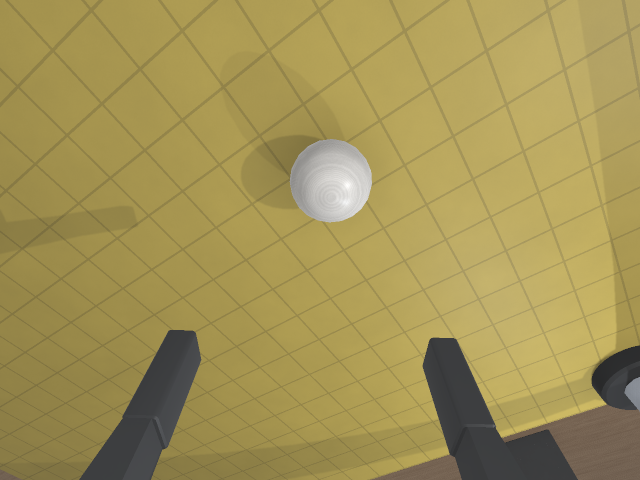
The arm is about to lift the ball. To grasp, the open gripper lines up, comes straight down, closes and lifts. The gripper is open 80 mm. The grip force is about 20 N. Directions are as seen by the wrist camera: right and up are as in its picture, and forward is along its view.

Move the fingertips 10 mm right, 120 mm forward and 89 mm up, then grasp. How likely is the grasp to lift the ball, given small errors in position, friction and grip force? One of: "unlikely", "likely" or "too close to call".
likely

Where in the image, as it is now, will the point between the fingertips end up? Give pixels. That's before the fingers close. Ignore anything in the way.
(330, 168)

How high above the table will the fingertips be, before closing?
33 mm
